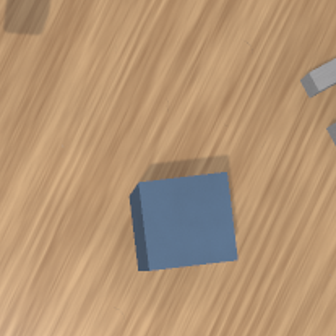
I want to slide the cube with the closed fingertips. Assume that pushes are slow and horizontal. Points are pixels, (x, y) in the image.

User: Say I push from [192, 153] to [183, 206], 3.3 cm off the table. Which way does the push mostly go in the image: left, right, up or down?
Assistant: down

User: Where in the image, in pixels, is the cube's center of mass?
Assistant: [179, 225]

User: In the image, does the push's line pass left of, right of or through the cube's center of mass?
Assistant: Through it

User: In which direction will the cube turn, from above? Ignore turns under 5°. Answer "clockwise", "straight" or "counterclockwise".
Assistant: straight
